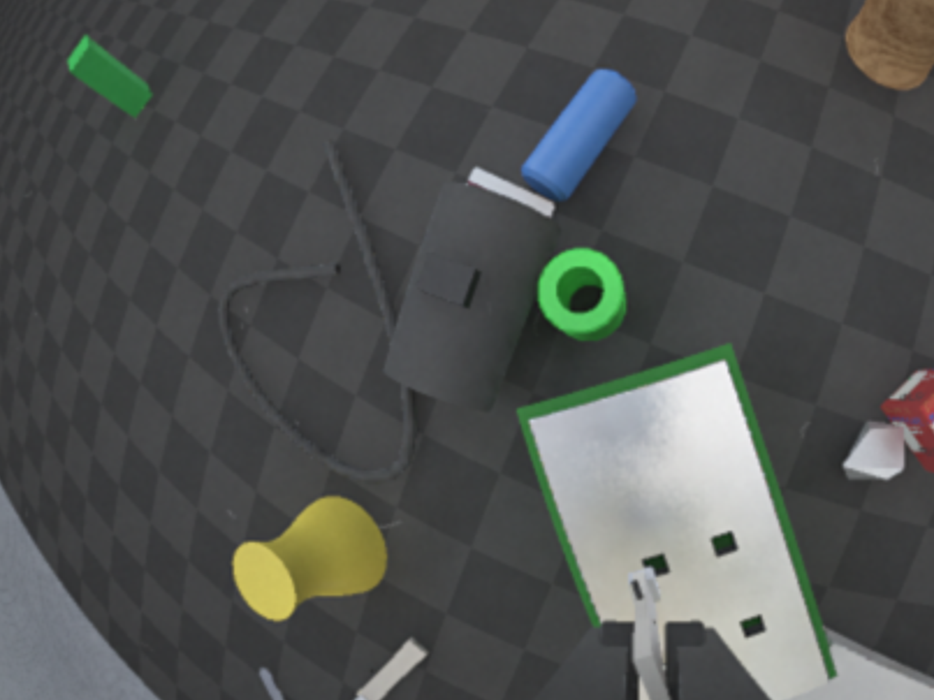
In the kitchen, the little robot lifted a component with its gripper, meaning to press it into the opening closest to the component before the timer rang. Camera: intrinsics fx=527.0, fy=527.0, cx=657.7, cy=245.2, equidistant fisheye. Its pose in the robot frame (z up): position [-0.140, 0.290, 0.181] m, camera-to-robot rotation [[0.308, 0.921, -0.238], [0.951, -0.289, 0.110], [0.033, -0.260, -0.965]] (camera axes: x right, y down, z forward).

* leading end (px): (643, 580)
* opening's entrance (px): (656, 566)
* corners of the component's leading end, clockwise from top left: (627, 573), (651, 566), (659, 587), (635, 594)
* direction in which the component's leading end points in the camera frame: [-0.05, 0.33, 0.94]
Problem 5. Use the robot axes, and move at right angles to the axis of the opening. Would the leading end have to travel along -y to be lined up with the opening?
no
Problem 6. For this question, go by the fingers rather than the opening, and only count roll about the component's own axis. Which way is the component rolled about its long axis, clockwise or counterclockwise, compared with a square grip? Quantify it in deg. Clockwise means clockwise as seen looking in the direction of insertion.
Unclear from this view: somewhere between 10 deg counterclockwise and 38 deg counterclockwise. I'd look again from closer, or from another side.
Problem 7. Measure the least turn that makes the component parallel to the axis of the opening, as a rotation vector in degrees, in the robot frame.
[2, 4, 0]
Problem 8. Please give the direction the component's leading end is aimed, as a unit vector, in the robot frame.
[0.07, -0.04, -1.00]
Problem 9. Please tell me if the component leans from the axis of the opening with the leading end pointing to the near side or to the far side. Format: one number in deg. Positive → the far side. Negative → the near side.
4
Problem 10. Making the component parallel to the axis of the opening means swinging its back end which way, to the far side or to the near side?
far side
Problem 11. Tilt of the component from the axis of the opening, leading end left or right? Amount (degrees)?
1 deg left
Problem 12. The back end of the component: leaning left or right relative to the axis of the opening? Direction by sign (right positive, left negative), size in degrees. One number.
1
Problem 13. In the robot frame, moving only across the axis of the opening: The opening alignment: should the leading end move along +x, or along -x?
+x
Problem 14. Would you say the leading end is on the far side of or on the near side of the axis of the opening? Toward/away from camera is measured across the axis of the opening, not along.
near side
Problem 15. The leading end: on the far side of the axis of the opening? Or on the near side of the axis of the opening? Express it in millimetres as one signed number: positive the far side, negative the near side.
-2
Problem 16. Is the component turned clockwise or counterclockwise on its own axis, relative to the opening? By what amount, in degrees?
Can't tell exactly from this view: probably between 4 deg clockwise and 24 deg counterclockwise. A closer look or another angle would help.
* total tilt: 5 deg
